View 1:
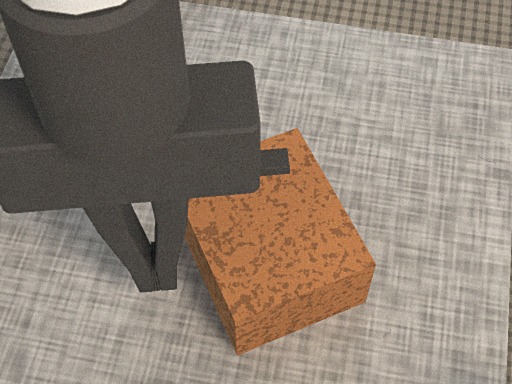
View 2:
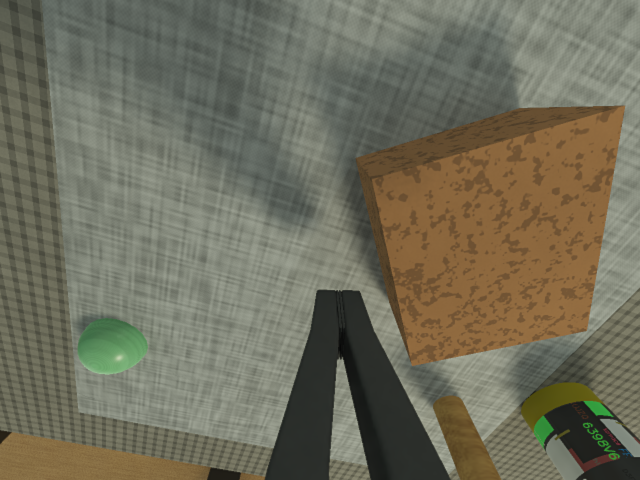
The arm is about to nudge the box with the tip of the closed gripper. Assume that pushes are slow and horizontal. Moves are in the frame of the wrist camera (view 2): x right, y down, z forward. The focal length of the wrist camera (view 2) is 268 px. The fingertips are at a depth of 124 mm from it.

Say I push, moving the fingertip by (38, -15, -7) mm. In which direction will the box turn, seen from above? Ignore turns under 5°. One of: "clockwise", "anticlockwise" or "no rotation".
no rotation

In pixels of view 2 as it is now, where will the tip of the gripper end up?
(425, 275)

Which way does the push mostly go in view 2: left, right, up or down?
right

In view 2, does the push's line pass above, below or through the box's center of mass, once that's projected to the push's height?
Through it

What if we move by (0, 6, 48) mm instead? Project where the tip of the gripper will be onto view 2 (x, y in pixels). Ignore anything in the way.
(332, 296)
